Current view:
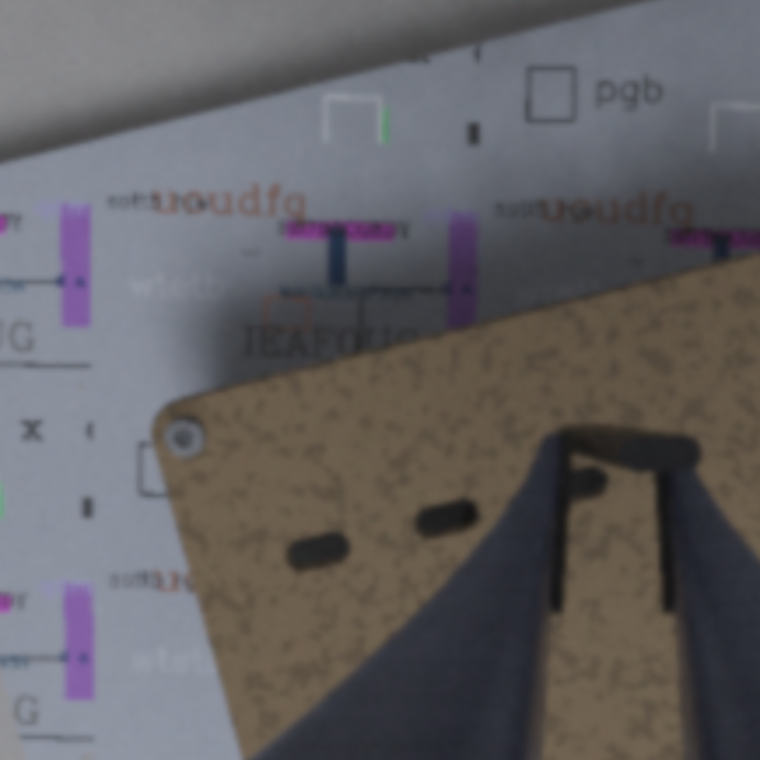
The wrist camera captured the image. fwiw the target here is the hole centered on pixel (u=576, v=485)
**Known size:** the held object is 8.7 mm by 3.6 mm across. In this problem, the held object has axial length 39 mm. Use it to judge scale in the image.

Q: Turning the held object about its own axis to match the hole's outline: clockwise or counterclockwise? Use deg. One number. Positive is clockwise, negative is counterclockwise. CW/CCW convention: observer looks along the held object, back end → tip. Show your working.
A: Across its tip, its midline runs from (586, 424) to (586, 451)
Matched to the hole, that would run from (582, 424) to (589, 451)
So it's rolled about 14° clockwise
Answer: -14
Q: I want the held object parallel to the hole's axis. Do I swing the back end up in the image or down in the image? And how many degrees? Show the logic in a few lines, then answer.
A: Tip at (586, 437)
30 mm back along its center line: (639, 449)
If it were straight, that would be at (585, 500)
The difference has a component of 48.2 px up in the image
At about 9.07 px/mm, that's 48.2 / 9.07 = 5.3 mm
Its back end leans asin(5.3 / 30) = 10° that way, so its tip points down in the image
Answer: 10° down
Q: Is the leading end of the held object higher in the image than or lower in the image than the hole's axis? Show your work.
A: Tip at (586, 437), hole at (576, 485)
Gap along the axis ≈ 20.8 mm
Pushed straight in, it lands at (586, 406)
Its miss has a component of 79.1 px up in the image
Scale that way ≈ 6.59 px/mm
Offset = 79.1 / 6.59 = 12.0 mm
Answer: Higher
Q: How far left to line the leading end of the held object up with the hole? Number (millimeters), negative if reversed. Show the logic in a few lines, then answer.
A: Tip at (586, 437), hole at (576, 485)
Gap along the axis ≈ 20.8 mm
Pushed straight in, it lands at (586, 406)
Its miss has a component of 10.7 px right
Scale that way ≈ 6.69 px/mm
Offset = 10.7 / 6.69 = 1.6 mm
Answer: 1.6
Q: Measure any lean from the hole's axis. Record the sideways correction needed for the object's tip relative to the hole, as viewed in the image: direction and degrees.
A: Right, 11°
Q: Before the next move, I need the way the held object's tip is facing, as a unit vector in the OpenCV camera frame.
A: [-0.22, 0.11, 0.97]
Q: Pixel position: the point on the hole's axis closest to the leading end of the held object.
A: (574, 526)
